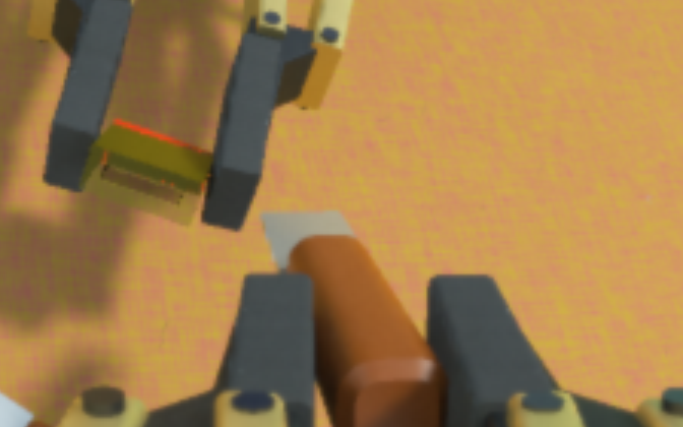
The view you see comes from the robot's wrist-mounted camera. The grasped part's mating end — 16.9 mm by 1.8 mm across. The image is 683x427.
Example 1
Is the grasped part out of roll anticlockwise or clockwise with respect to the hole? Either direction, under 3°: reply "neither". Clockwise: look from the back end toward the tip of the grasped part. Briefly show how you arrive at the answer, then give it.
Across its tip, its midline runs from [260, 213] to [338, 213]
Matched to the hole, that would run from [262, 201] to [335, 224]
So it's rolled about 18° anticlockwise
Answer: Anticlockwise
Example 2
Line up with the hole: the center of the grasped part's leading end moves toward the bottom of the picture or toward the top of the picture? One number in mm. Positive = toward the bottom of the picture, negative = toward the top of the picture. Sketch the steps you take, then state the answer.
Tip at [299, 213], hole at [140, 186]
Gap along the axis ≈ 1.1 mm
Pushed straight in, it lands at [299, 212]
Its miss has a component of 26.1 px toward the bottom of the picture
Scale that way ≈ 4.54 px/mm
Offset = 26.1 / 4.54 = 5.7 mm
Answer: -5.7
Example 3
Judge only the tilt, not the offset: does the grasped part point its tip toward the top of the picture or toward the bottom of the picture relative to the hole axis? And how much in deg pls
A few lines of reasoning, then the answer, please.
Tip at [299, 213]
50 mm back along its center line: [331, 281]
If it were straight, that would be at [298, 286]
The difference has a component of 4.5 px toward the top of the picture
At about 5.58 px/mm, that's 4.5 / 5.58 = 0.8 mm
Its back end leans asin(0.8 / 50) = 1° that way, so its tip points toward the bottom of the picture
Answer: Down, 1°
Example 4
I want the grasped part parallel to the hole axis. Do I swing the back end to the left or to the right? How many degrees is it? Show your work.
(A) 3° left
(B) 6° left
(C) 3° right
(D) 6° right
Tip at [299, 213]
50 mm back along its center line: [331, 281]
If it were straight, that would be at [298, 286]
The difference has a component of 32.9 px to the right
At about 5.9 px/mm, that's 32.9 / 5.9 = 5.6 mm
Its back end leans asin(5.6 / 50) = 6° that way, so its tip points to the left
Answer: B
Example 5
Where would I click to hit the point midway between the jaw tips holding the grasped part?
[367, 344]
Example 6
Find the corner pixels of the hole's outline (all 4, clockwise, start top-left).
[103, 166], [181, 193], [177, 205], [99, 178]
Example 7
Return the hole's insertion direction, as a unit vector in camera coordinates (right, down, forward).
[-0.02, -0.15, 0.99]
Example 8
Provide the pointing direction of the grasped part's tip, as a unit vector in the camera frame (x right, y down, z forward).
[-0.13, -0.14, 0.98]
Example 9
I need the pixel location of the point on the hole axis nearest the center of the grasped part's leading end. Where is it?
[139, 187]
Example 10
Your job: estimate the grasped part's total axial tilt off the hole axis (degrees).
6°
